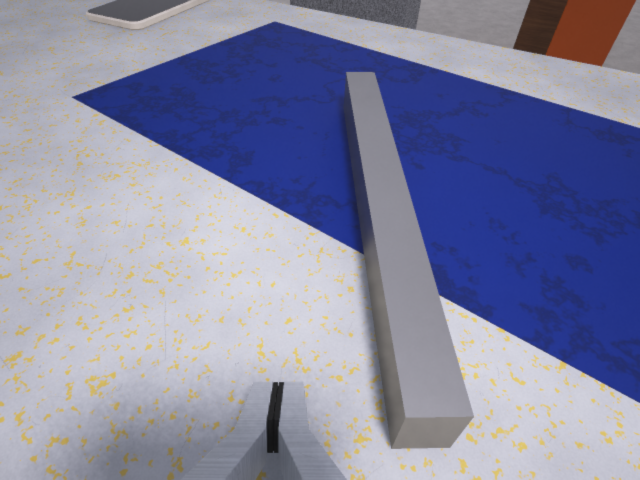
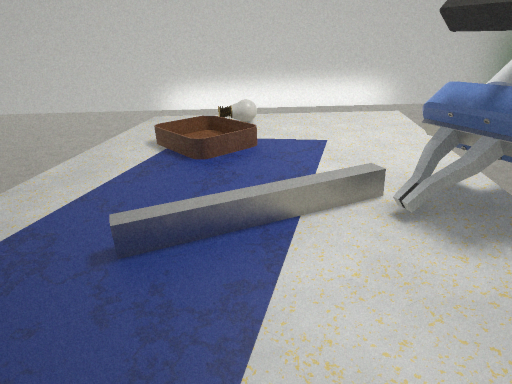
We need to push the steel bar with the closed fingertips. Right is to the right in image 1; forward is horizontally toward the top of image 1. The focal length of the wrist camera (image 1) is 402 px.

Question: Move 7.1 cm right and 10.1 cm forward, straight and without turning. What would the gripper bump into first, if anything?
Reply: The steel bar

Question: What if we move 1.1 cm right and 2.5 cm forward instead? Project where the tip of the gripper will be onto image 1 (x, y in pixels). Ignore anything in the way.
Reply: (311, 334)

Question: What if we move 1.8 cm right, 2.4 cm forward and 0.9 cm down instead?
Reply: (327, 347)
